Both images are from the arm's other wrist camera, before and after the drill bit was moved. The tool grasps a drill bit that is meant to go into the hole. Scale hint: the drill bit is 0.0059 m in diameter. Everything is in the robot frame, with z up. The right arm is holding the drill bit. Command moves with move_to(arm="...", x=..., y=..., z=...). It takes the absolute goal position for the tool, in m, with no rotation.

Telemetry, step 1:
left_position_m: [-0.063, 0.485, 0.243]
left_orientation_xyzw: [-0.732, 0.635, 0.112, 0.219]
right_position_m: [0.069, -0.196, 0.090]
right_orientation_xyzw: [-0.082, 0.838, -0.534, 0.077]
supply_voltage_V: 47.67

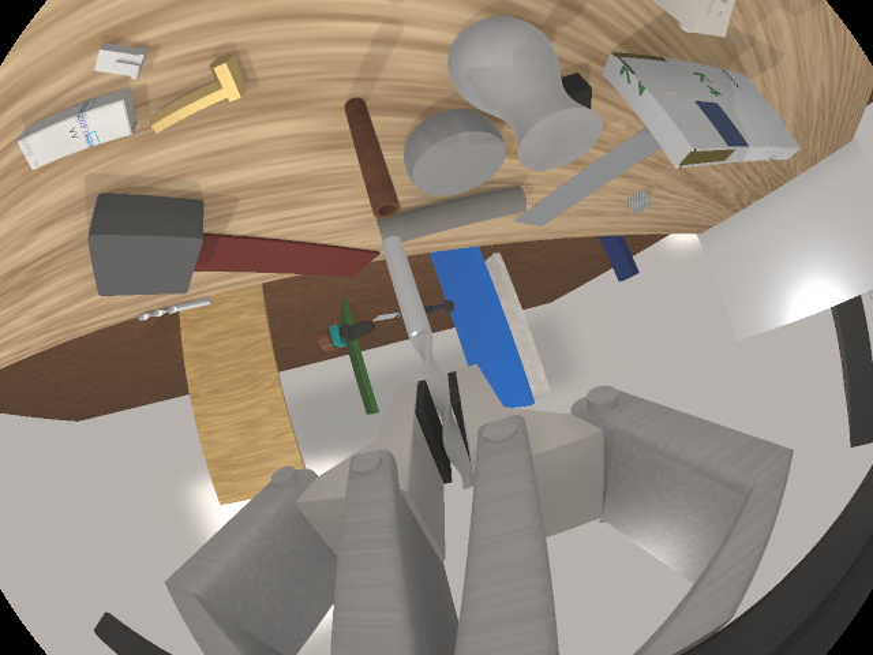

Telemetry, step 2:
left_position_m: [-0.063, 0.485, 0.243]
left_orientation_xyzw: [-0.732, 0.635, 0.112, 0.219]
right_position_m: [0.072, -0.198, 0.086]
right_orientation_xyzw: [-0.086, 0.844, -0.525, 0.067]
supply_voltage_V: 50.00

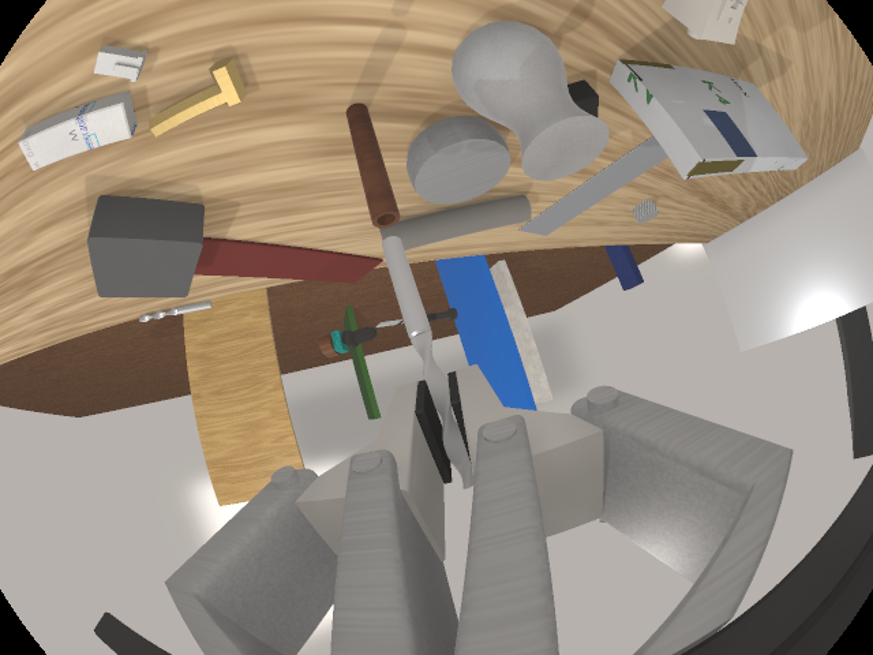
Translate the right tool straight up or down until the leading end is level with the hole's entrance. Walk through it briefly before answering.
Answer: Now at [0.072, -0.198, 0.086]
Move by [0.000, 0.000, -0.010]
x: 0.072 + 0.000 = 0.072
y: -0.198 + 0.000 = -0.198
z: 0.086 - 0.010 = 0.076
Answer: move_to(arm="right", x=0.072, y=-0.198, z=0.076)

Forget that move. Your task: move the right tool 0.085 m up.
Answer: move_to(arm="right", x=0.072, y=-0.198, z=0.171)
